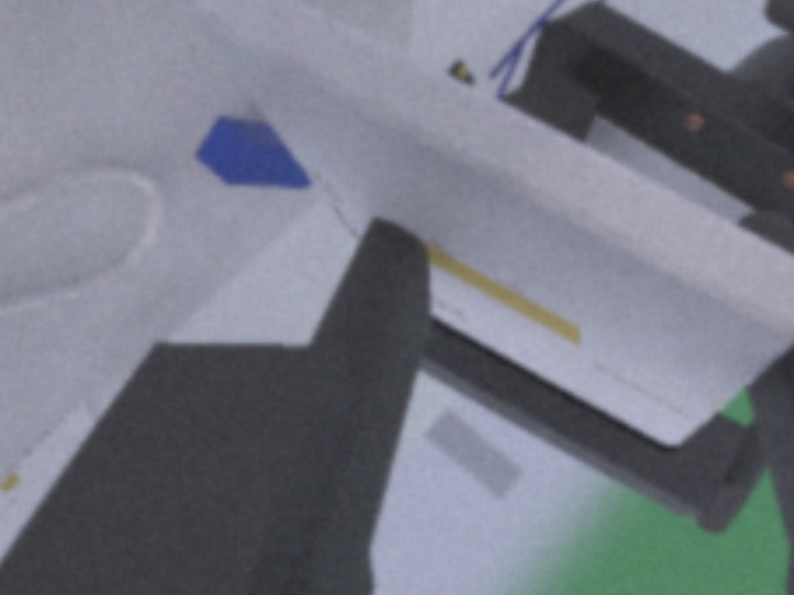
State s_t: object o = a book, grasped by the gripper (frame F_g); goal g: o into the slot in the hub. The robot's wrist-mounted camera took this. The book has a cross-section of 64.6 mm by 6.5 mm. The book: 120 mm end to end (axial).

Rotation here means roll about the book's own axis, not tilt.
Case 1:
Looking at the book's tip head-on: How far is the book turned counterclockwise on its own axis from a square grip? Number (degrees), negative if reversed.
29
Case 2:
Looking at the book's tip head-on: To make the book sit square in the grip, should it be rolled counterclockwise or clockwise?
Clockwise
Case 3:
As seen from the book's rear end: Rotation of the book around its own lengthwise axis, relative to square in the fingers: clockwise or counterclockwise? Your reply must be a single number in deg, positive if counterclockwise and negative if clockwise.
-29
